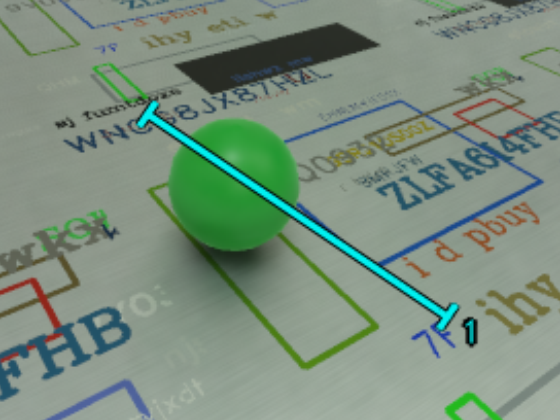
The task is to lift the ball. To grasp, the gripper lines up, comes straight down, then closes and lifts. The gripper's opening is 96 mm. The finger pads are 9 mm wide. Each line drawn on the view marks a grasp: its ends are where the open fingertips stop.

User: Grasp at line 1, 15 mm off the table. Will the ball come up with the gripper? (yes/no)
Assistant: yes
